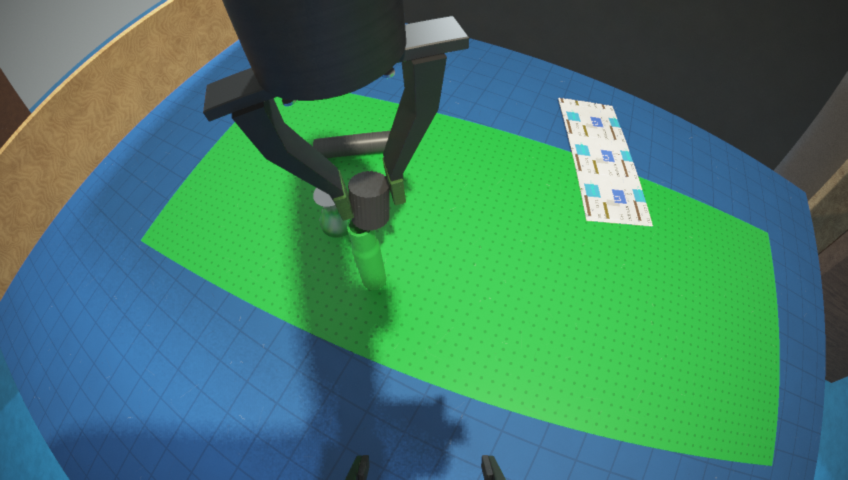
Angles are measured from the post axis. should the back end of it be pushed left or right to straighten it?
left

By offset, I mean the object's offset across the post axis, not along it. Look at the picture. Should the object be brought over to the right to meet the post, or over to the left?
left

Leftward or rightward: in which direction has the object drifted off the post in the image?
Rightward

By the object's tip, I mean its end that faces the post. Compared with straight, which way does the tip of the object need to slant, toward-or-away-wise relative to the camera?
Away from the camera
